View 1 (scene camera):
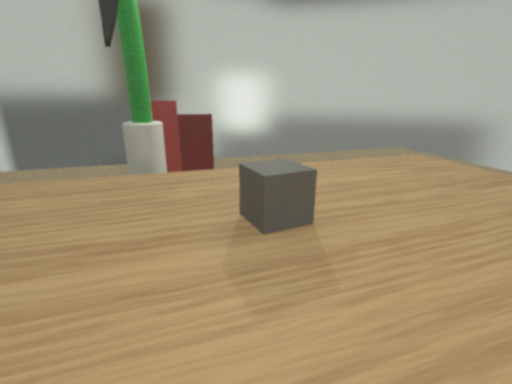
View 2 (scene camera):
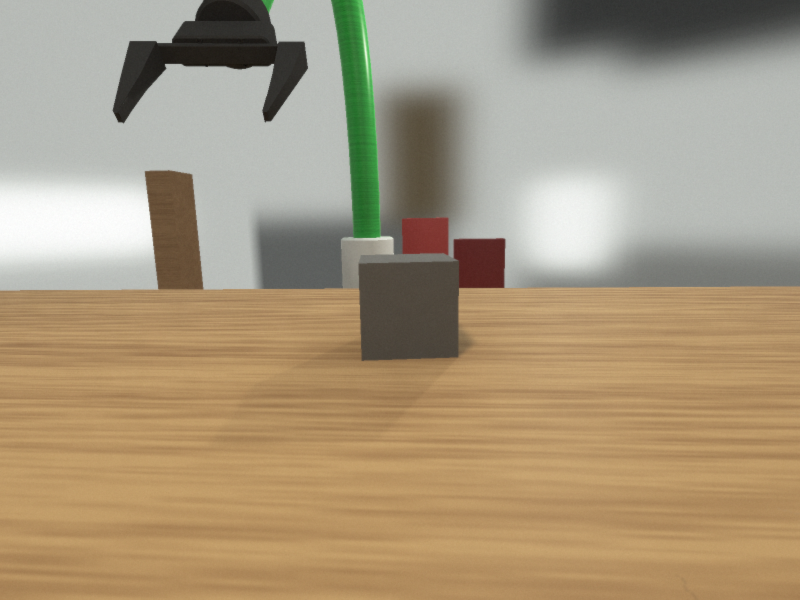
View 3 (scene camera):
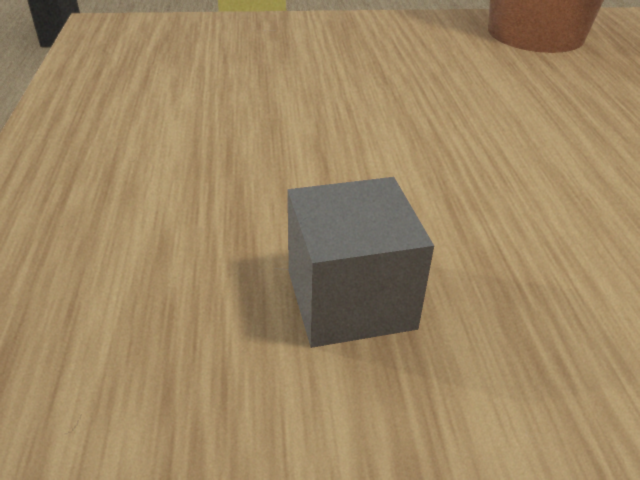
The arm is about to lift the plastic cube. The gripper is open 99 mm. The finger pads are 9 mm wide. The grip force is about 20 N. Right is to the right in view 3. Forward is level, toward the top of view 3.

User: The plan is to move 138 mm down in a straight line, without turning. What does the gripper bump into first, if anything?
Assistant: The table
